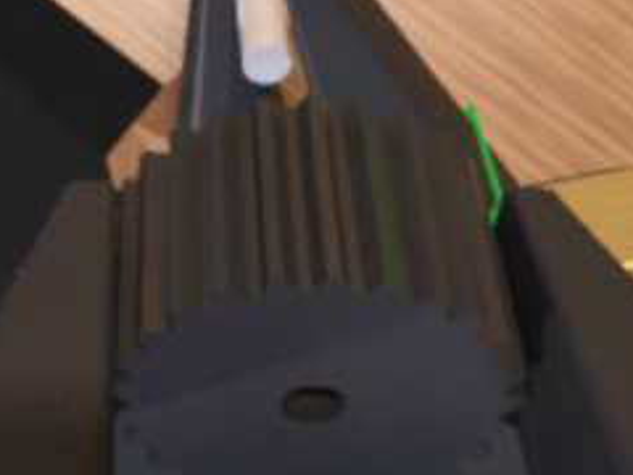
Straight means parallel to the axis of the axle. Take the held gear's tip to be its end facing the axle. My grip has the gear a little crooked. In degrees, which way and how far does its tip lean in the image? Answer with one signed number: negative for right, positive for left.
-2°
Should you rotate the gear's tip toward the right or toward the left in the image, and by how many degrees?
Toward the left, 2°
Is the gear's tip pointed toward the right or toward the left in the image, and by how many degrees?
Toward the right, 2°
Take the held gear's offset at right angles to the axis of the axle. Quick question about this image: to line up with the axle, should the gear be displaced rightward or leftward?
It should be displaced leftward.
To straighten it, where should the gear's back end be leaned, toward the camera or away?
It should be leaned toward the camera.
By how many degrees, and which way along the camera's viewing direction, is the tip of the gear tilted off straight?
3° toward the camera
